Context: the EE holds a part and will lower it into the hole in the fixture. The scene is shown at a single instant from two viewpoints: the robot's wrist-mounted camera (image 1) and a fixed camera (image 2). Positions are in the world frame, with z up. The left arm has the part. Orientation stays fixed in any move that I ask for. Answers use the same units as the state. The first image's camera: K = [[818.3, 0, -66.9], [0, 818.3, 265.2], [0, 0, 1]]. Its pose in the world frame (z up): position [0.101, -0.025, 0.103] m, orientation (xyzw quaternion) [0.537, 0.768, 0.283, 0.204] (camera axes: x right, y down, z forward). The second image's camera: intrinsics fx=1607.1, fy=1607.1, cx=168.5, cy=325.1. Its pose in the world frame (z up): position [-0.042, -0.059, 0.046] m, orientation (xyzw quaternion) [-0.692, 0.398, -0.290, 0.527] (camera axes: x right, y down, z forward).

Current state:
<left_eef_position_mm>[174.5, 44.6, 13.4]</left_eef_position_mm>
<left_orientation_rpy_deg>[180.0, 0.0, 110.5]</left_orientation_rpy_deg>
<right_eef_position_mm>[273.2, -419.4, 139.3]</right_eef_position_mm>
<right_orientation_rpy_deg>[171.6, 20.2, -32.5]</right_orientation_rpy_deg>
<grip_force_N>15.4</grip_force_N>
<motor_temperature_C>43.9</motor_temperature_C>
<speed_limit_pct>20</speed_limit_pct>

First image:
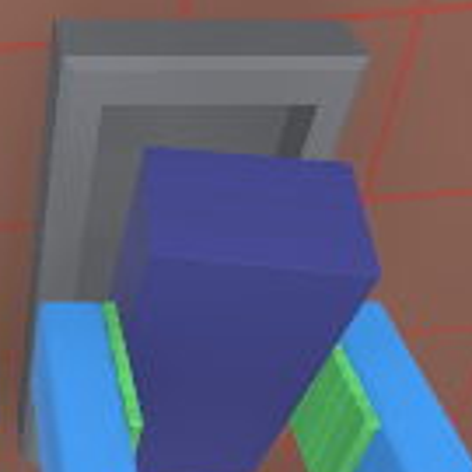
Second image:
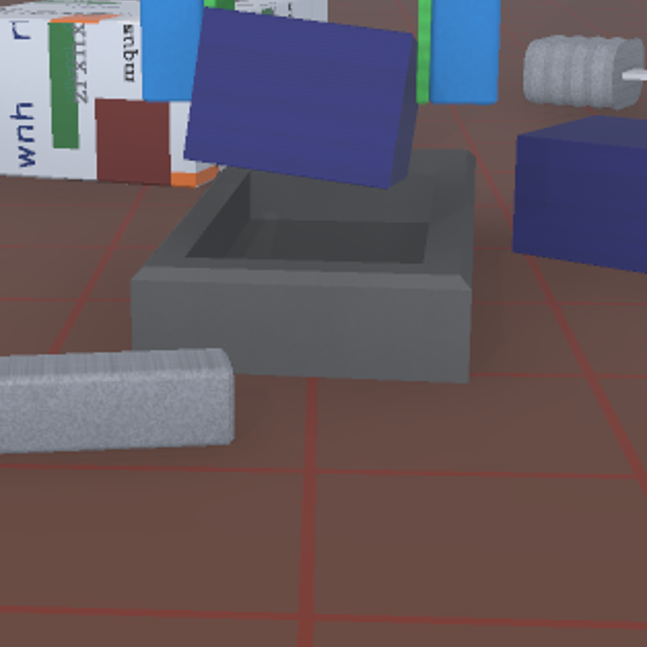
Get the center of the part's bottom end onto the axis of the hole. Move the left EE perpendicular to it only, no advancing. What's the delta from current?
[2.3, -1.8, 0.0]

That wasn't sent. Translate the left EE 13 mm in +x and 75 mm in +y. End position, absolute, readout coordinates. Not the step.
[187.5, 119.6, 13.4]
